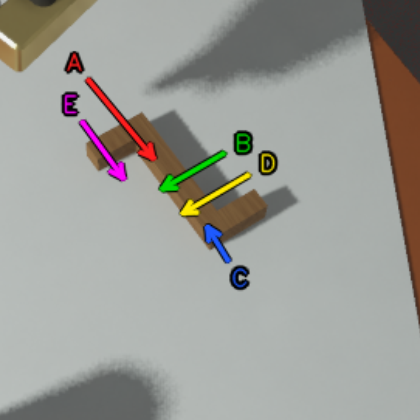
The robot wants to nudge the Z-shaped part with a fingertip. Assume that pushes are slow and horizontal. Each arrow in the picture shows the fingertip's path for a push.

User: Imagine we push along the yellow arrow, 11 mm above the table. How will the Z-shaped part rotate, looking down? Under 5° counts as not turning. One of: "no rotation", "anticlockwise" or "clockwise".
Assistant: clockwise
